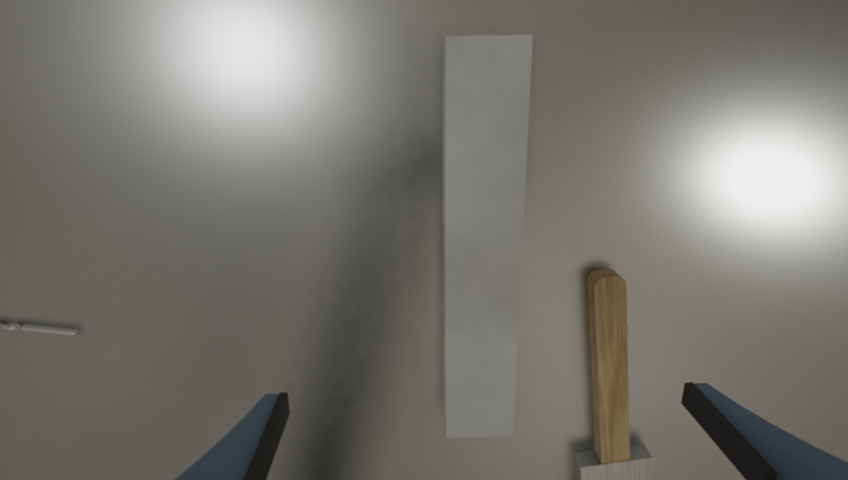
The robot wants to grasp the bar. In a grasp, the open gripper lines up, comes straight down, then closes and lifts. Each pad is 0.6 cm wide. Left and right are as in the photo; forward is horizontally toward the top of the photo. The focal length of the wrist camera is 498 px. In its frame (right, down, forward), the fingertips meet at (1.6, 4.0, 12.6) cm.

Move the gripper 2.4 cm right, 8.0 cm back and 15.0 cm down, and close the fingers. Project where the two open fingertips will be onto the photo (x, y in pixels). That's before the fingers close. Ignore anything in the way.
(399, 360) and (568, 356)

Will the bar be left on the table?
No
